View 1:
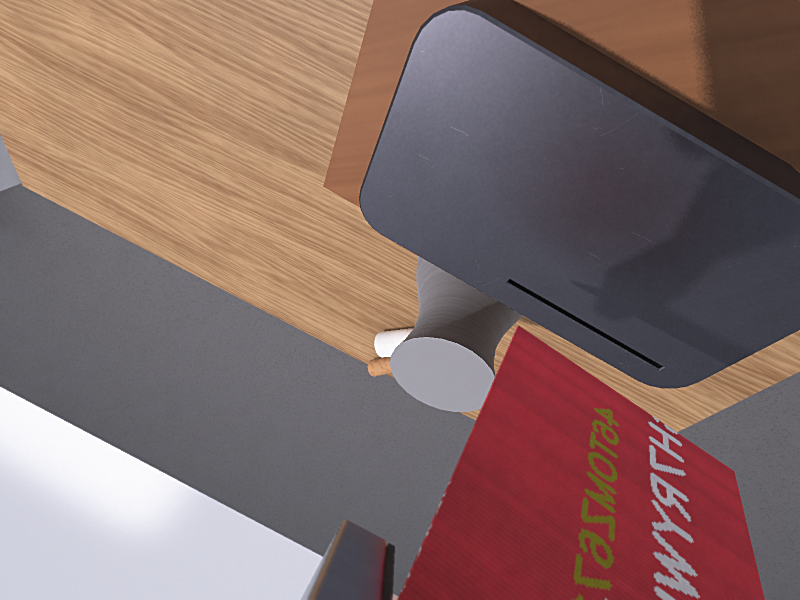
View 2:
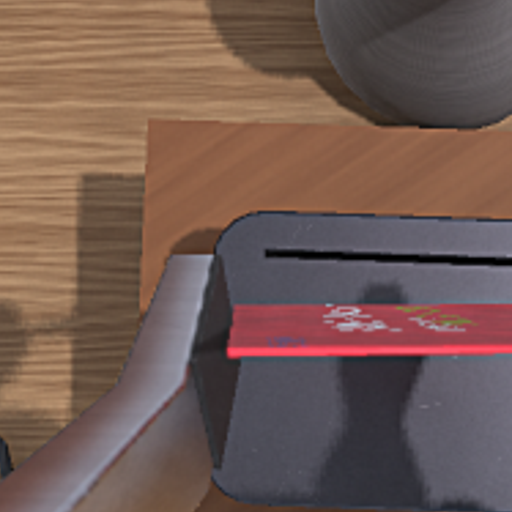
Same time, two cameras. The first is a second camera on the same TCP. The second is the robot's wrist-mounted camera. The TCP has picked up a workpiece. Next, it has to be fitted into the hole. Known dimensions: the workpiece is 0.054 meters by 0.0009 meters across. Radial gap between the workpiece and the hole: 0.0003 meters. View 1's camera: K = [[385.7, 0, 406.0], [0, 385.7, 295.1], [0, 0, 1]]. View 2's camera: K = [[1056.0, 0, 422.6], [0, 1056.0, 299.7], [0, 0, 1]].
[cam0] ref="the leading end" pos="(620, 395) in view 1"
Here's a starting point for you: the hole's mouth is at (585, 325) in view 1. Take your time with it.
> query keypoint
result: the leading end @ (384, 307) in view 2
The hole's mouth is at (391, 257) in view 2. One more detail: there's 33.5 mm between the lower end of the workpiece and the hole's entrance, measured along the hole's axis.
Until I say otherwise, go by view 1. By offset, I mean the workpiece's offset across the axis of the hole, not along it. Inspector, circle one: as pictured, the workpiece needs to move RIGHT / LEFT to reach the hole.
Left
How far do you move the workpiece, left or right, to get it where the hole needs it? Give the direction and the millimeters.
7 mm left
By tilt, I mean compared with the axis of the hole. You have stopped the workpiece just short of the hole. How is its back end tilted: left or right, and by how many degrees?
Left, 5°
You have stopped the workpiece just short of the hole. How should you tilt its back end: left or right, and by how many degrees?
Right, 5°
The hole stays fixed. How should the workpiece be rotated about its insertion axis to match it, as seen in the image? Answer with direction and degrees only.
clockwise 2 degrees
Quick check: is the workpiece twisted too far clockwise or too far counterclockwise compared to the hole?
counterclockwise
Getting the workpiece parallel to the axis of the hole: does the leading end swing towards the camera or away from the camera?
Towards
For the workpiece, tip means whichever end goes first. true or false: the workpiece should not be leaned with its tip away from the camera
true
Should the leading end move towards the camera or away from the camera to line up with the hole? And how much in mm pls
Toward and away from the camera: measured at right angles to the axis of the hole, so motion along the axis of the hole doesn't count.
9 mm away
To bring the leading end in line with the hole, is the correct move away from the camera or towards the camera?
Away
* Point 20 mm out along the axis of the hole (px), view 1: (586, 374)
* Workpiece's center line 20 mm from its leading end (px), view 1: (617, 468)
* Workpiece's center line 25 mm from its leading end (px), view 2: (405, 315)
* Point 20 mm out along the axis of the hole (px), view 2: (387, 250)
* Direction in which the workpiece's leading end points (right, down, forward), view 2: [-0.17, -0.04, 0.98]
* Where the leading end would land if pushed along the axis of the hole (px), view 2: (391, 310)
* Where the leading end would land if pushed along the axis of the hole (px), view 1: (611, 302)
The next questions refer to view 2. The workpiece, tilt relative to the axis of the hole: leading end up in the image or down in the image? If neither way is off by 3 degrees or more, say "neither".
Up
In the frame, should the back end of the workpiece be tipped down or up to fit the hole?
up
